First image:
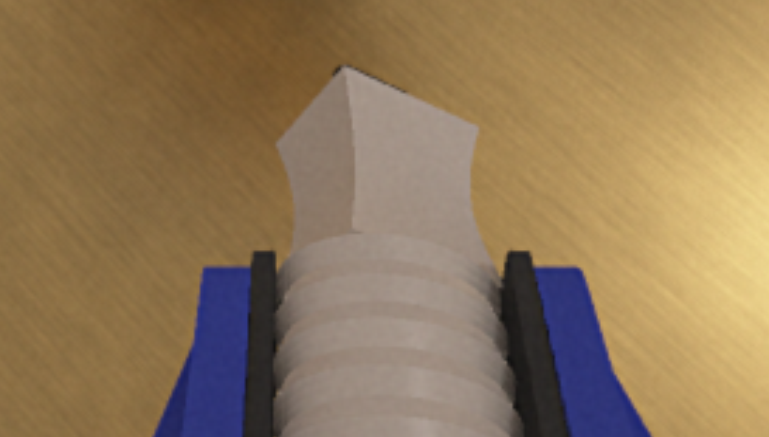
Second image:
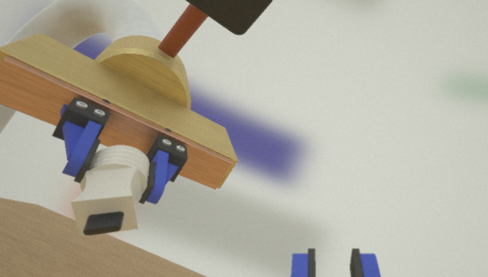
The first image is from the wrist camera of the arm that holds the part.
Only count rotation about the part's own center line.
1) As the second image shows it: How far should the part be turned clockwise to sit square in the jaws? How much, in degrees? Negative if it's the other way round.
32

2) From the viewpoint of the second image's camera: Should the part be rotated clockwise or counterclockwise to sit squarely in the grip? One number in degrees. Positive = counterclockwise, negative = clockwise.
-32

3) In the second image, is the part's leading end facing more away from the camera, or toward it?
Toward
